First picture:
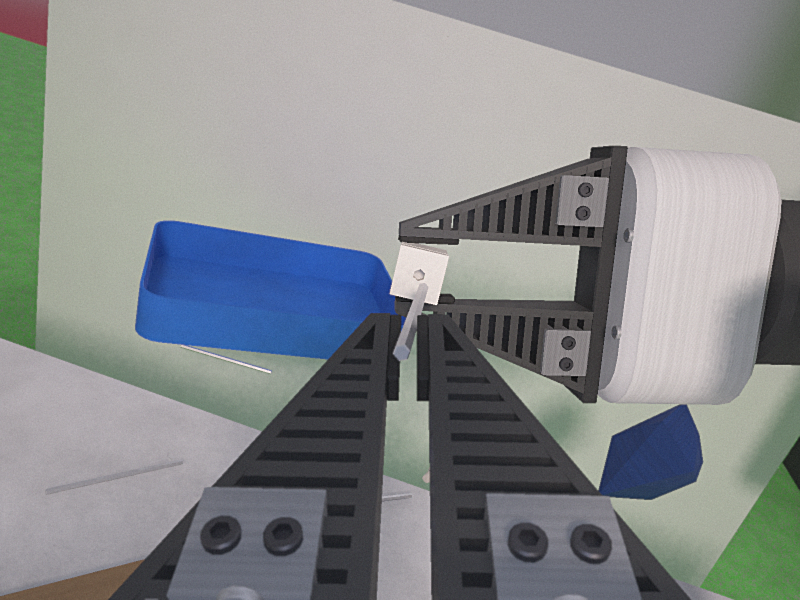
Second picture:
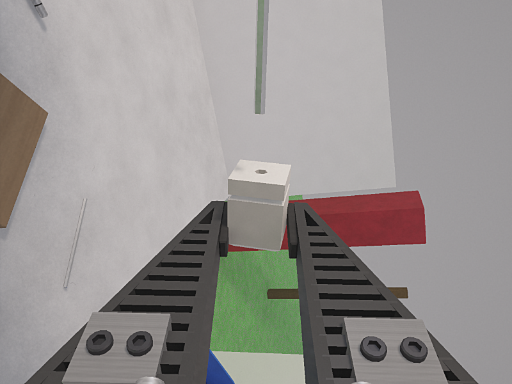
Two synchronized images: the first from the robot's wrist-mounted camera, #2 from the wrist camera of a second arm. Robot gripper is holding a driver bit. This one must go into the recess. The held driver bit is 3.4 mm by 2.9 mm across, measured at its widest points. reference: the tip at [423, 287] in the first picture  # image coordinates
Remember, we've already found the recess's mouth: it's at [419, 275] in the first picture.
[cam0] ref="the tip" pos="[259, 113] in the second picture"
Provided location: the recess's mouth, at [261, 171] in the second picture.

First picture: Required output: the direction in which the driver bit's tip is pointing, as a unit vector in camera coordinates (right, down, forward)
[0.09, -0.18, 0.98]
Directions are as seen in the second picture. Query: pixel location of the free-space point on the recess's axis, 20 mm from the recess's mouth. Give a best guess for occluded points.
[264, 107]
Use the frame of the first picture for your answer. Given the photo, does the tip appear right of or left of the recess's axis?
Right
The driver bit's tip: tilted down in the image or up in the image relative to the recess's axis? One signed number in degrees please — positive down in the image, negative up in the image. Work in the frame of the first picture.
0
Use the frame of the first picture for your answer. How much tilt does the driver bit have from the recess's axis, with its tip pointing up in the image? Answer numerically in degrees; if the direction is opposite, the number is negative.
0
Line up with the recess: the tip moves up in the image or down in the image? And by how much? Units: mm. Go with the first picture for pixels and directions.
1 mm up
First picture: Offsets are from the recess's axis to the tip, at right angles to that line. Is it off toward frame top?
No
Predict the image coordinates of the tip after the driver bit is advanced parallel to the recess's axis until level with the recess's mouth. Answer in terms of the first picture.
[422, 279]
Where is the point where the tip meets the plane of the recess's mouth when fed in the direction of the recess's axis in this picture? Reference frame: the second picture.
[256, 173]
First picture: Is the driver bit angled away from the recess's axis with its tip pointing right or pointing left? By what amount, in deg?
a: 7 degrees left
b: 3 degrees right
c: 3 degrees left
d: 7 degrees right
b
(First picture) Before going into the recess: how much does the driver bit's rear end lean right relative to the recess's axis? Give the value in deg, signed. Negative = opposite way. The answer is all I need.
-3
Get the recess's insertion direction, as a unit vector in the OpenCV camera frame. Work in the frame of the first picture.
[0.03, -0.17, 0.99]
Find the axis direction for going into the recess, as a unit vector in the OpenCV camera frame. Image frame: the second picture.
[-0.04, 0.90, 0.43]
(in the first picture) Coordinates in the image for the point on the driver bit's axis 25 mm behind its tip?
[418, 302]
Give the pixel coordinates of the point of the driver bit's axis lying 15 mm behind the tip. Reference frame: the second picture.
[260, 58]
